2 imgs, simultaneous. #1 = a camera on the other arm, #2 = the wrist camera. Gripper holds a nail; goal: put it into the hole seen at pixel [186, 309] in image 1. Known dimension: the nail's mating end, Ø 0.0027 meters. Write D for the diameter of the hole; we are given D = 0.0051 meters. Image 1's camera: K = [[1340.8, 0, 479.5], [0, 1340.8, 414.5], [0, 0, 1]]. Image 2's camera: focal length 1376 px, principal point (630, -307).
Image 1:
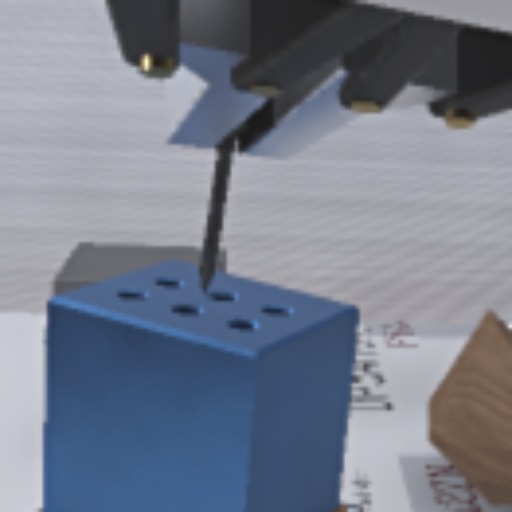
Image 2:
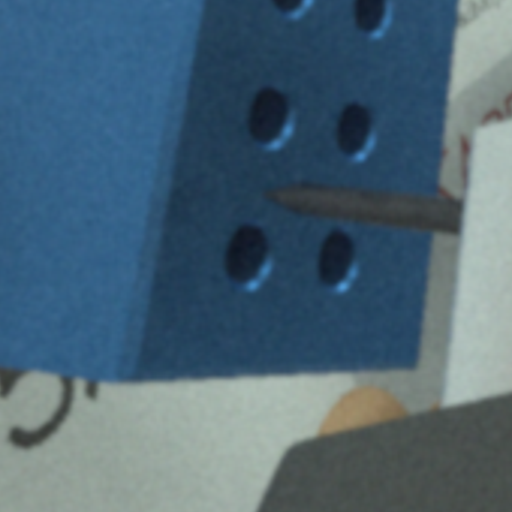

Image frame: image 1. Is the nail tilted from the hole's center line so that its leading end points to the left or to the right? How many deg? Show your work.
Leading end at (203, 294)
20 mm back along its center line: (220, 181)
If it were straight, that would be at (211, 180)
The difference has a component of 9.8 px to the right
At about 6.03 px/mm, that's 9.8 / 6.03 = 1.6 mm
Its rear end leans asin(1.6 / 20) = 5° that way, so its leading end points to the left
=> Left, 5°
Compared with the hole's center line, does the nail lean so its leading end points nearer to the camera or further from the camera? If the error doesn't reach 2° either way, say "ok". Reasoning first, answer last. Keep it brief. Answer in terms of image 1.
If it were straight, the nail would be seen about 73° from end-on
It's seen about 76° from end-on
Its rear end leans 76 - 73 = 3° further from the camera, so its leading end points nearer to the camera
=> Nearer
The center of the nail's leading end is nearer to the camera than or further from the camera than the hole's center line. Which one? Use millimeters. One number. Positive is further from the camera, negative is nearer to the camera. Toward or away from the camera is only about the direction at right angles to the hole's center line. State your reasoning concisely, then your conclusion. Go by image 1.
Image 1: leading end at (203, 294), hole at (186, 309)
Image 2: leading end at (262, 193), hole at (271, 116)
Let g be the gap along the axis, d the offset away from image 1's camera, and s the offset to the right in image 1
s ≈ 2.9 mm
In image 1 it looks 2.9 mm out along the axis: 0.95 g + 0.3 d = 2.9
In image 2 it looks 6.3 mm across the axis (down is positive): -0.45 d + 0.89 s = 6.3
Solving: g = 5.7 mm, d = -8.3 mm
=> -8.3
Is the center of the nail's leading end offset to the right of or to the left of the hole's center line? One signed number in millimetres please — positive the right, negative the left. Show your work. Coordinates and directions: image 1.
Leading end at (203, 294), hole at (186, 309)
Gap along the axis ≈ 5.7 mm
Pushed straight in, it lands at (202, 324)
Its miss has a component of 16.6 px to the right
Scale that way ≈ 5.74 px/mm
Offset = 16.6 / 5.74 = 2.9 mm
=> 2.9
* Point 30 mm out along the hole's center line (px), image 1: (196, 144)
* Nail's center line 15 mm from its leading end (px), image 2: (409, 211)
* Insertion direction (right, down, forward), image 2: [-0.86, 0.13, 0.49]
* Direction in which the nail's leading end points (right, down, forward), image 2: [-0.90, 0.06, 0.44]
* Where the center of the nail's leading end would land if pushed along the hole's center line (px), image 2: (215, 190)
